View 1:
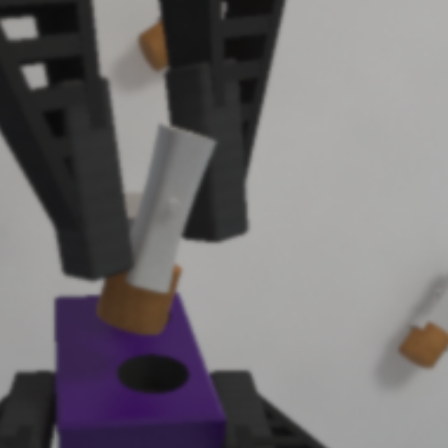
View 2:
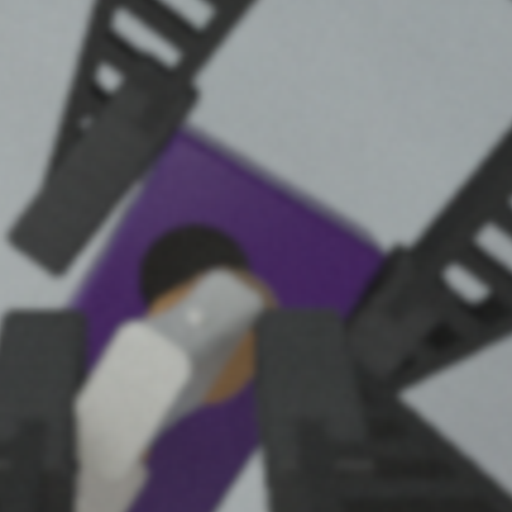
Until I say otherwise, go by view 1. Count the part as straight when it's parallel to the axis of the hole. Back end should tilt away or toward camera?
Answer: toward

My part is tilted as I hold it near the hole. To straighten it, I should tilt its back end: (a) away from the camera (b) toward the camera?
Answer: b

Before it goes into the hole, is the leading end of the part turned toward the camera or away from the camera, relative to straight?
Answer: toward

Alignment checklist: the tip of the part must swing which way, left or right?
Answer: right

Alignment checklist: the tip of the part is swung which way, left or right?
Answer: left

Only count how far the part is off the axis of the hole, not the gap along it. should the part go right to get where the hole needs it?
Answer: yes

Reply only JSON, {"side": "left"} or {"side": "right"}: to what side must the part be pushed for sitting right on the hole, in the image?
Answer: {"side": "right"}

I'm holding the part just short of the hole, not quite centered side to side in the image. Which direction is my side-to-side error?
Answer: Leftward.
